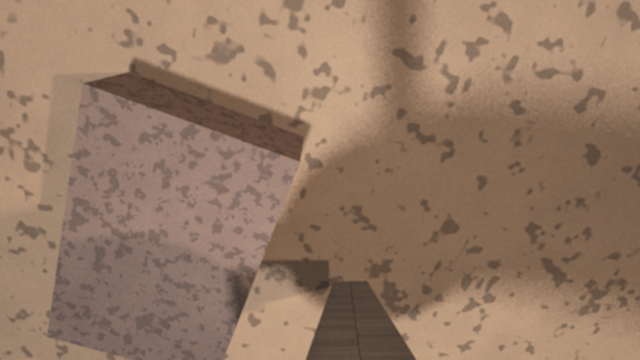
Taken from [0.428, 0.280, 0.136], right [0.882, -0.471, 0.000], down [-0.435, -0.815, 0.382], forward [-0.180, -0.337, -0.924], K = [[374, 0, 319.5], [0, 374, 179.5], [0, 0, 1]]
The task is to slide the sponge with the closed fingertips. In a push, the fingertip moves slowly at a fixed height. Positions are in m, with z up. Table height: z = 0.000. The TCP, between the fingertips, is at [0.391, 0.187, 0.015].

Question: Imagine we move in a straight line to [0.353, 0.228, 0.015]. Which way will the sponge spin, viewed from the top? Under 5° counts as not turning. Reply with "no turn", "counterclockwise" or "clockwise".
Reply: no turn
